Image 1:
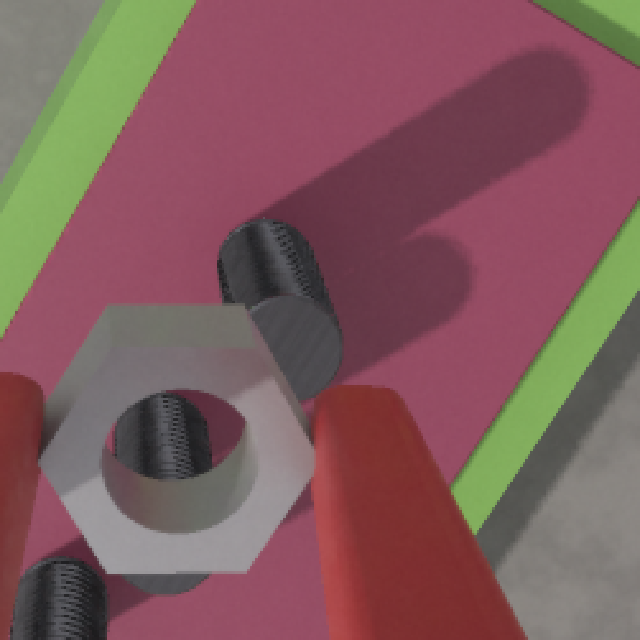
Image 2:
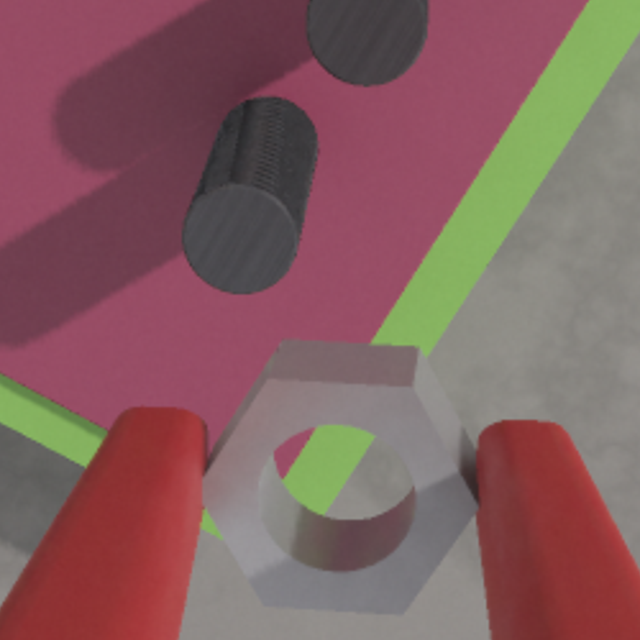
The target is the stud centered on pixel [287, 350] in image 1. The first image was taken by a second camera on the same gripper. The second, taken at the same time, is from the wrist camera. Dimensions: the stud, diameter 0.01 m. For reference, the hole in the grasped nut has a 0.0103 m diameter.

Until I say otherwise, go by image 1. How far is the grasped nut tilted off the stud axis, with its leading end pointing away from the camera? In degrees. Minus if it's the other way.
-4

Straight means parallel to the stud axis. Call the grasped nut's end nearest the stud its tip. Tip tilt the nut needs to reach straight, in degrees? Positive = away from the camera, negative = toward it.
+4°

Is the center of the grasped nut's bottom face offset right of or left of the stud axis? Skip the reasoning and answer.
left

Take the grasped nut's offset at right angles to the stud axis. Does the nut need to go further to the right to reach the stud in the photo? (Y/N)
Y

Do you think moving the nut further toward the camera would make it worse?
Yes

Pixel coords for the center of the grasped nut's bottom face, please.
(172, 412)

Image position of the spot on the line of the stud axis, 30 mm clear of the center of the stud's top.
(320, 475)

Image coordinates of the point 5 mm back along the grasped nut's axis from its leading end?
(177, 441)

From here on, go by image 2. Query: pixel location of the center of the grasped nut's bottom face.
(347, 451)

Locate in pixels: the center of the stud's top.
(239, 241)

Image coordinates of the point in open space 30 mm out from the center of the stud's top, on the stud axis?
(196, 383)

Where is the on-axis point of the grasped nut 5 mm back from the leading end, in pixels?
(341, 479)

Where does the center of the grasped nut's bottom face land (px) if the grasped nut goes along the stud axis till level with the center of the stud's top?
(364, 298)

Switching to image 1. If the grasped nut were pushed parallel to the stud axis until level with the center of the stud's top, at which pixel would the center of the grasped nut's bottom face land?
(165, 296)
